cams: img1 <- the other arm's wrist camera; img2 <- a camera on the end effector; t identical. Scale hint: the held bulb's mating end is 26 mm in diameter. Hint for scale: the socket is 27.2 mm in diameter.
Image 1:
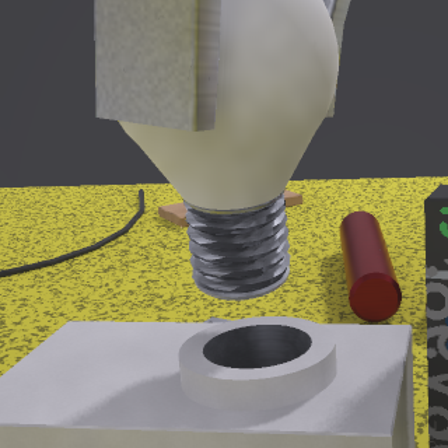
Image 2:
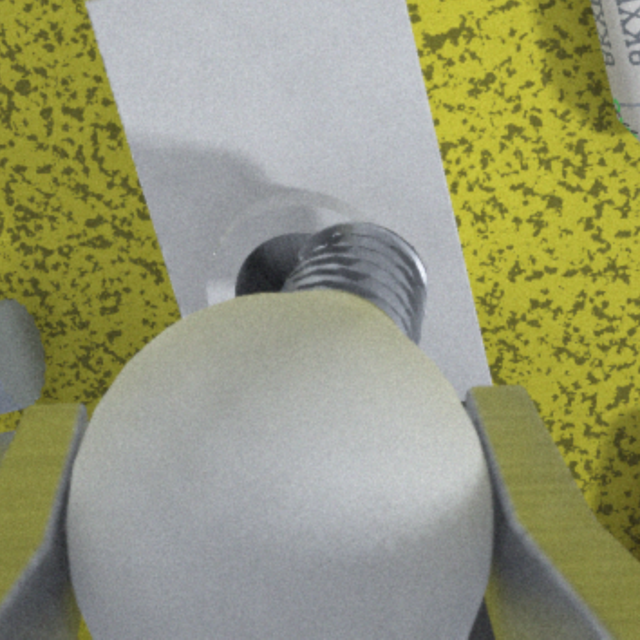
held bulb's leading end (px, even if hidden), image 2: (362, 279)
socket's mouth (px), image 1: (257, 345)
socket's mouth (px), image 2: (301, 294)
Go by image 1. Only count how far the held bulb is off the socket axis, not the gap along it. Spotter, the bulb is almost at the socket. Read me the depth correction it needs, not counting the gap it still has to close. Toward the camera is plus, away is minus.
+15.7 mm
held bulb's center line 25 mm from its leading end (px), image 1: (234, 190)
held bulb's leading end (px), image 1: (242, 276)
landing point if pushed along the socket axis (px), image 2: (361, 250)
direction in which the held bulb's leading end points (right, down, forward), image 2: [0.25, -0.33, 0.91]
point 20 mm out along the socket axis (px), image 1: (251, 269)
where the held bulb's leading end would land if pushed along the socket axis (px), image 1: (246, 323)
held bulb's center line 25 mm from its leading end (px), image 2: (334, 357)
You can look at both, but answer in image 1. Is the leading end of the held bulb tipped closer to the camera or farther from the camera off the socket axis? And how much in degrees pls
12° farther
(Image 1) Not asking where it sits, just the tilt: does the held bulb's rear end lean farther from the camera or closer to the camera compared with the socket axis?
closer
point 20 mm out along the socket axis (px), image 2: (294, 343)
